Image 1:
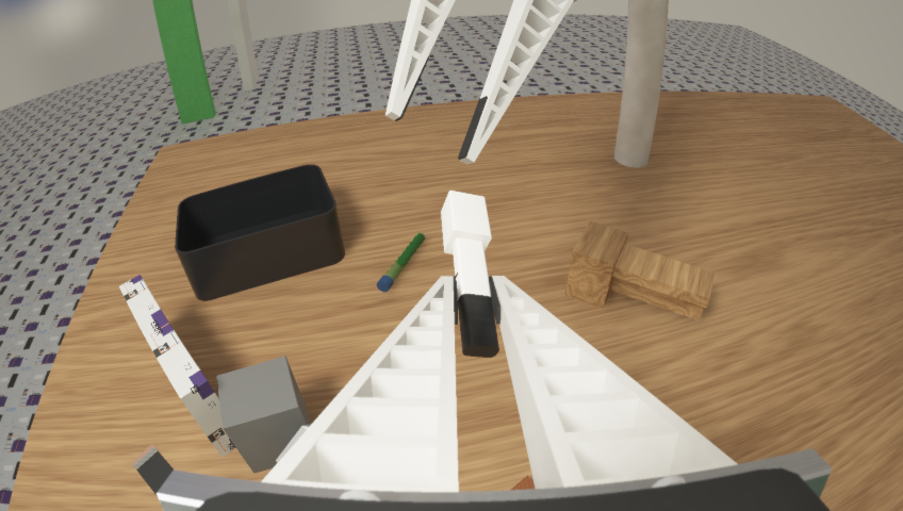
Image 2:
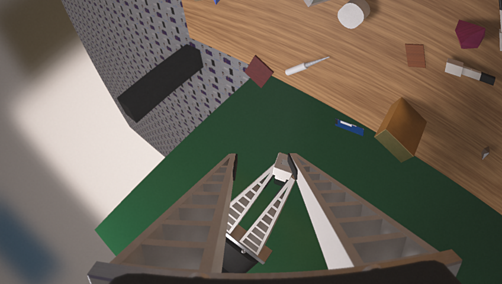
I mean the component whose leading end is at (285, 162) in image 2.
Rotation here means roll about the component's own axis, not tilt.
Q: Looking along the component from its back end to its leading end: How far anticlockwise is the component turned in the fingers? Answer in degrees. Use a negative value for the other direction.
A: -17.4
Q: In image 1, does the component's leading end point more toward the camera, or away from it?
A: Away
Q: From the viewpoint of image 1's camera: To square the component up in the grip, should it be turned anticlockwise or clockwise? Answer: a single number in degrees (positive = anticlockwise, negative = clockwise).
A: 17.4
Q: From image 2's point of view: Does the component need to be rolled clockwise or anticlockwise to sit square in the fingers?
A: Clockwise
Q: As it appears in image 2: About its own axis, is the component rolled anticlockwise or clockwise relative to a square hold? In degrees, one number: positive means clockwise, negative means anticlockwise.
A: -17.4
